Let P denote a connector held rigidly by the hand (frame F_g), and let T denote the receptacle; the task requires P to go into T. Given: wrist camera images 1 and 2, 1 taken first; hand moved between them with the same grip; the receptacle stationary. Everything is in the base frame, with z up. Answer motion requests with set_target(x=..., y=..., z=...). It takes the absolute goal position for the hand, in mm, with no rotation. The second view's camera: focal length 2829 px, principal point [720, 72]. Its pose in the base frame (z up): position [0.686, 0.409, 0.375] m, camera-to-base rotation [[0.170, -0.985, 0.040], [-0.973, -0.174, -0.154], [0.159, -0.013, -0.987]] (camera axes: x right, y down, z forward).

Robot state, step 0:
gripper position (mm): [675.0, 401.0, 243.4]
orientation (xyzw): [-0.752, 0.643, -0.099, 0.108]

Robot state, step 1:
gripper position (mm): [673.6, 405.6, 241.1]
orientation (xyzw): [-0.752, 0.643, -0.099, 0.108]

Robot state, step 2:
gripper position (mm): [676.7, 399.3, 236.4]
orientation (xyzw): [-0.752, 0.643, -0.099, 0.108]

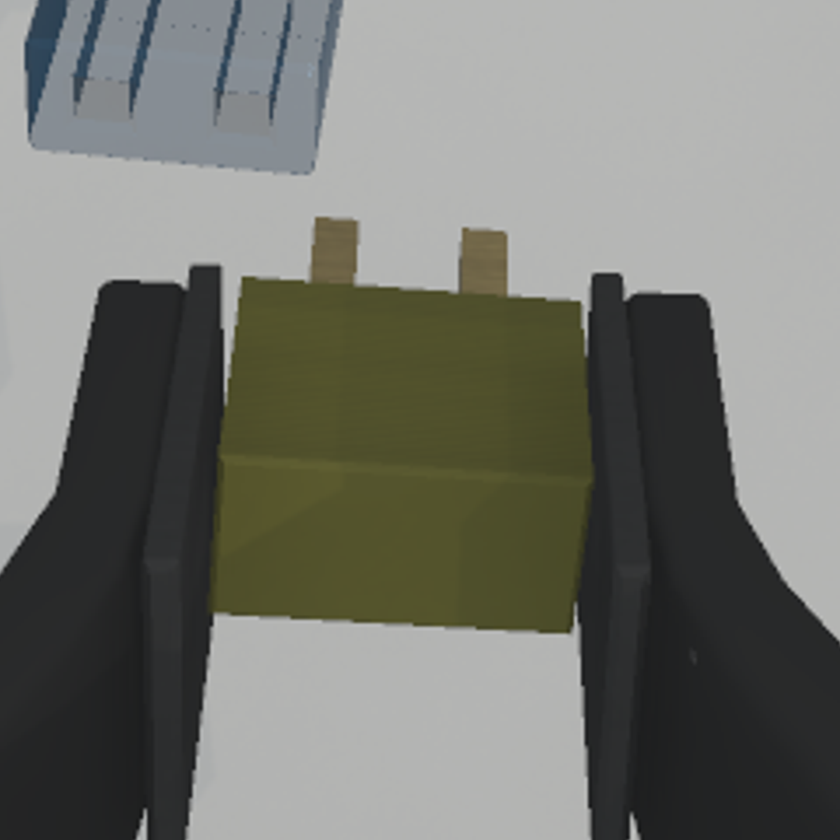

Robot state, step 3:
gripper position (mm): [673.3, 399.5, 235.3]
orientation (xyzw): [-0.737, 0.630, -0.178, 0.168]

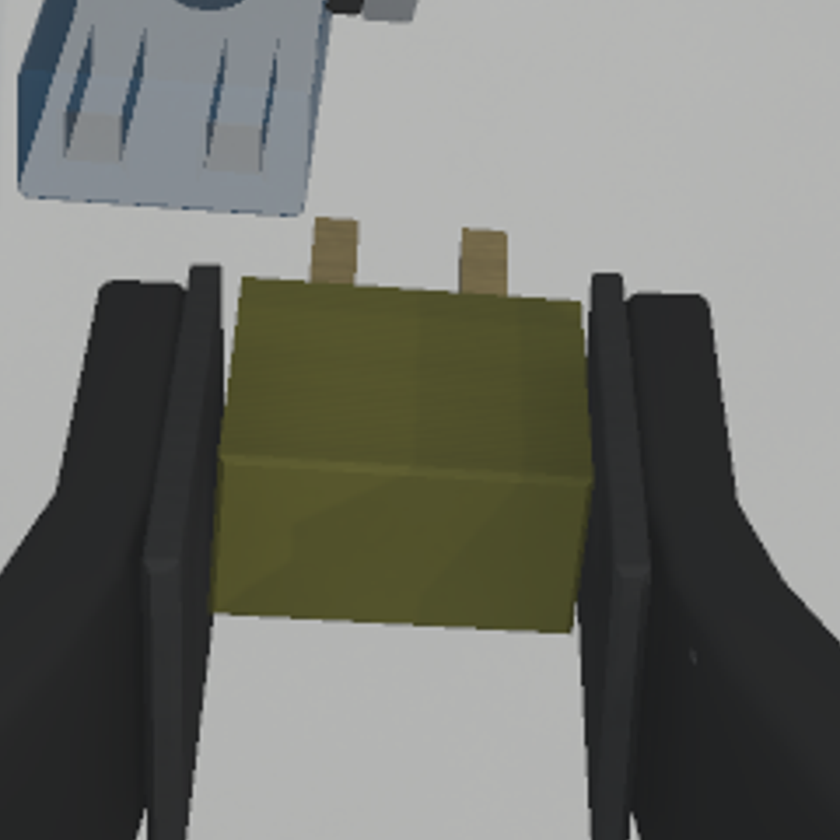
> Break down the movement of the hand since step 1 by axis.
[-0.3, -6.1, -5.8]
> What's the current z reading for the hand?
235.3 mm
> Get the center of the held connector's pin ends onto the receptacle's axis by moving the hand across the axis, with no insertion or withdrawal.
set_target(x=670.9, y=413.8, z=233.9)
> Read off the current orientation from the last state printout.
[-0.737, 0.630, -0.178, 0.168]
